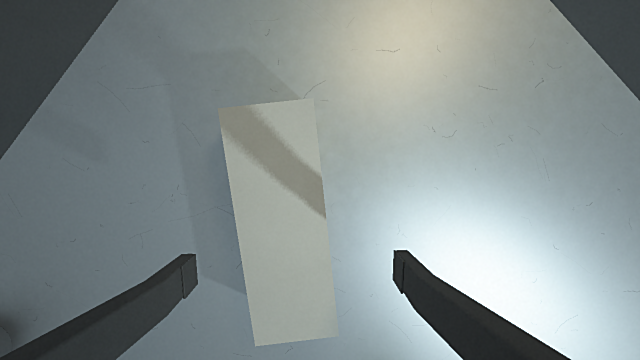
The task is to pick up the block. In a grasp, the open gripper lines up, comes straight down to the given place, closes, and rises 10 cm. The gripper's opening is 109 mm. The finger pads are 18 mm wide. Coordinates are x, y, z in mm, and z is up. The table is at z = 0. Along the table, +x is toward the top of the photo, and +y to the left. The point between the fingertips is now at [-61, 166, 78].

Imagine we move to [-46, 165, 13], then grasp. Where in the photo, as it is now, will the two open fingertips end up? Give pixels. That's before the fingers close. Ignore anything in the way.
[234, 212] and [369, 210]

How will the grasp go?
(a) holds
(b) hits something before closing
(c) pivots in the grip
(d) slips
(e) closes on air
a
